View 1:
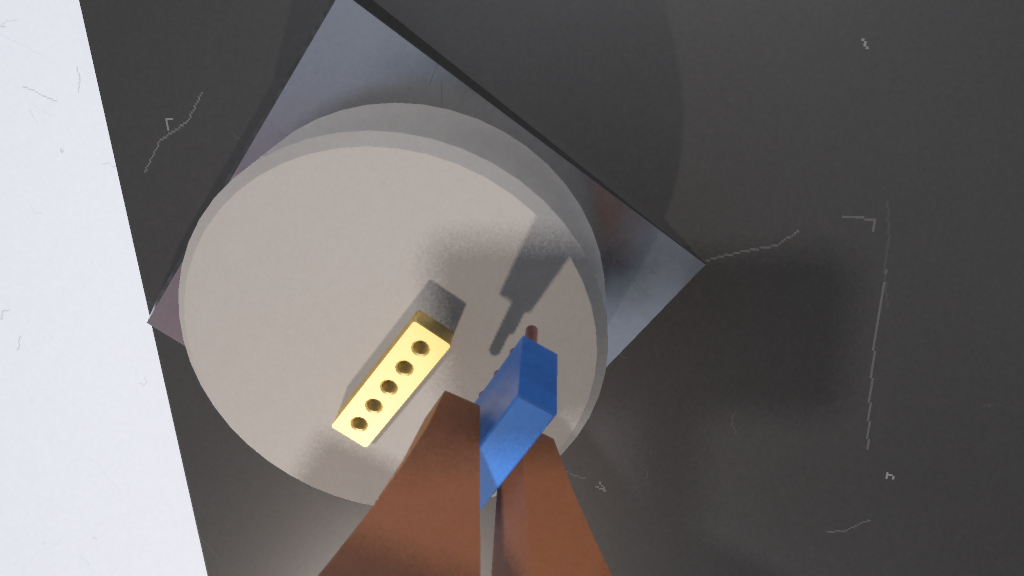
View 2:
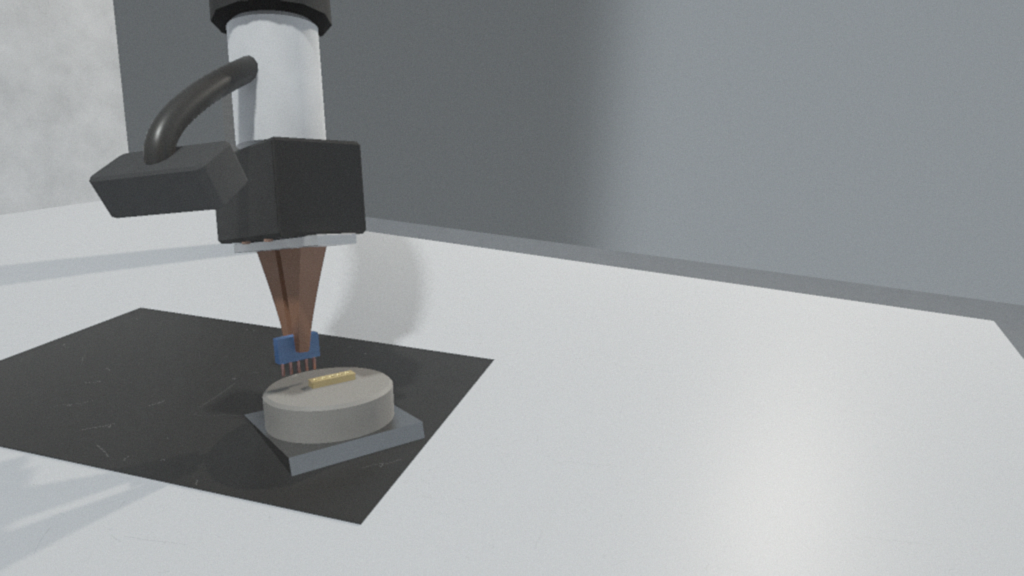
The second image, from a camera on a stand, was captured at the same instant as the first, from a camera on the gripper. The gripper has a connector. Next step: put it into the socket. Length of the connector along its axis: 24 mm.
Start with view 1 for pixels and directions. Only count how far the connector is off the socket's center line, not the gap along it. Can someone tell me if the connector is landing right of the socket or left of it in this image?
It's landing right of it.
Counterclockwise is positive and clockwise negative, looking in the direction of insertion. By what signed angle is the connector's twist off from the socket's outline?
+5°
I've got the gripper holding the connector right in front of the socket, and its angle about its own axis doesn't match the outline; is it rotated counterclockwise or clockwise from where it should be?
It's rotated 5° counterclockwise from where it should be.
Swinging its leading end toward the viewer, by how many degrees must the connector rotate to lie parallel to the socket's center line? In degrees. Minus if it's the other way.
-1
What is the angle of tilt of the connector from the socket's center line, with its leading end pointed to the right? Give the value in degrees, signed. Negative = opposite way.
-1
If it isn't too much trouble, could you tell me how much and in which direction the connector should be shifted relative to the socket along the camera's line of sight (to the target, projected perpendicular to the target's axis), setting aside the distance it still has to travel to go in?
10.4 mm away from the camera
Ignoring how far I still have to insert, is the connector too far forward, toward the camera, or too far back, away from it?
It's too far forward.
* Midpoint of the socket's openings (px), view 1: (388, 387)
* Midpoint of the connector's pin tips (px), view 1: (499, 374)
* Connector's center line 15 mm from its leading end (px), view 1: (492, 430)
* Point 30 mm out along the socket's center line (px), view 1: (341, 506)
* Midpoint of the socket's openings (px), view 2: (332, 376)
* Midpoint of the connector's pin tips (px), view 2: (299, 372)
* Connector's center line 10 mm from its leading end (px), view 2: (297, 356)
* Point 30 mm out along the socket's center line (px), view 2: (328, 329)
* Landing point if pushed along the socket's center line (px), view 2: (299, 376)
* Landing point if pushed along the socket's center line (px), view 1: (501, 366)
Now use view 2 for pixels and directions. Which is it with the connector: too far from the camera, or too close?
Too far from the camera, 6.6 mm.
